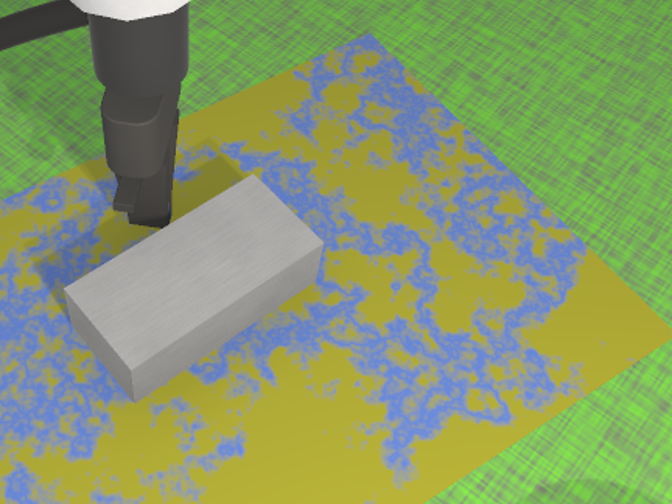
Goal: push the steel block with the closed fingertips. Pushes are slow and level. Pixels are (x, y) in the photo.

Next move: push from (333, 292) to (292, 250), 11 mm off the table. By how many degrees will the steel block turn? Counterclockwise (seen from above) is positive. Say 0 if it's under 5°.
20
